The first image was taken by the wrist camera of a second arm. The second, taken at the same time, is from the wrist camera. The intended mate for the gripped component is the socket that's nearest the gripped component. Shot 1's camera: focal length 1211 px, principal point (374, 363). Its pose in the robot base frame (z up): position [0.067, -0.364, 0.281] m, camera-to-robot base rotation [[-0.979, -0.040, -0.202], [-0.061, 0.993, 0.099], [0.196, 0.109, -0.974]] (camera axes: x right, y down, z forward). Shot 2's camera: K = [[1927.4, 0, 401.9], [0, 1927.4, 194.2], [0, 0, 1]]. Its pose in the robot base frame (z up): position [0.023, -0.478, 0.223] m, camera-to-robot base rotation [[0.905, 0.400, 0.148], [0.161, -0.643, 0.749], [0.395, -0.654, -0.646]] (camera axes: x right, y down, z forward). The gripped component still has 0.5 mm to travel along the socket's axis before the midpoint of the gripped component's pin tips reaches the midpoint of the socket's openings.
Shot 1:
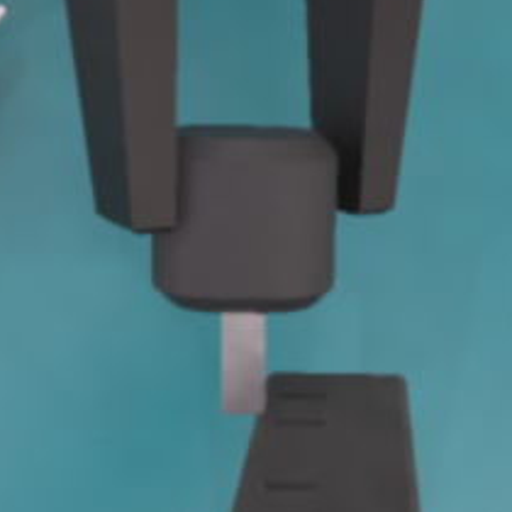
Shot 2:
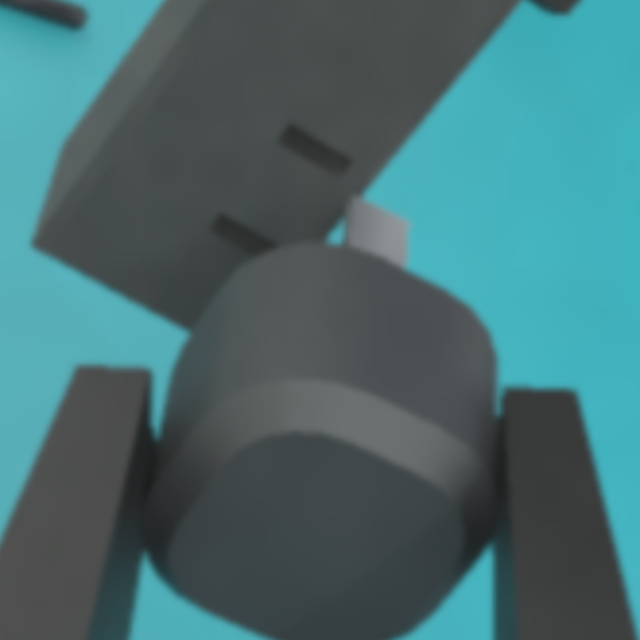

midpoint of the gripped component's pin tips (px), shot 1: (244, 401)
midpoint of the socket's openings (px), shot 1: (301, 409)
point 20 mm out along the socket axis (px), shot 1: (302, 284)
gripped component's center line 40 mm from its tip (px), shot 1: (244, 144)
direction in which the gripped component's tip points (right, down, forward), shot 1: [-0.03, 0.96, 0.27]
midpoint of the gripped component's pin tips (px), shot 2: (345, 255)
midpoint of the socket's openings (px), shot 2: (279, 195)
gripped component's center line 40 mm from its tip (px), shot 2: (317, 531)
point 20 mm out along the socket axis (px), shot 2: (263, 316)
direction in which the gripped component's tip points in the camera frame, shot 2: [0.04, -0.55, 0.84]
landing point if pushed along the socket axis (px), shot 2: (346, 253)
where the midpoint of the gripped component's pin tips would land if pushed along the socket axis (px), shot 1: (244, 404)

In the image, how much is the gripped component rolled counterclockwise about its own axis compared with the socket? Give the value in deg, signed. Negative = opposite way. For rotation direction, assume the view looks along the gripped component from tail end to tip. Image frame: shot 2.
+4

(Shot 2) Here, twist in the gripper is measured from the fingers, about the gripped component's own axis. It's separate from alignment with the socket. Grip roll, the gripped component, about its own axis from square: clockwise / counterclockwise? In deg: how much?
clockwise, 28°

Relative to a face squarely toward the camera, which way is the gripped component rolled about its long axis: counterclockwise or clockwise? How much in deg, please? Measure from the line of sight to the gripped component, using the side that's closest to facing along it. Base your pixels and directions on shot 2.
clockwise, 25°

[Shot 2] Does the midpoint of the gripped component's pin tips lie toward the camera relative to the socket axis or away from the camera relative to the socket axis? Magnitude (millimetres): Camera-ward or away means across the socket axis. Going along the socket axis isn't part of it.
away, 6.1 mm

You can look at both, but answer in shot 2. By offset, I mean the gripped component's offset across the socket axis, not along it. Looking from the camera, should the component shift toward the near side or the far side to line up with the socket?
Near side

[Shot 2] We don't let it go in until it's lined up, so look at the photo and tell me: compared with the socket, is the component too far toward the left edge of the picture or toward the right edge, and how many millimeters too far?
Toward the right edge, 7.2 mm

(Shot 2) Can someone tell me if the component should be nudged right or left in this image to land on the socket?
It should be nudged left.
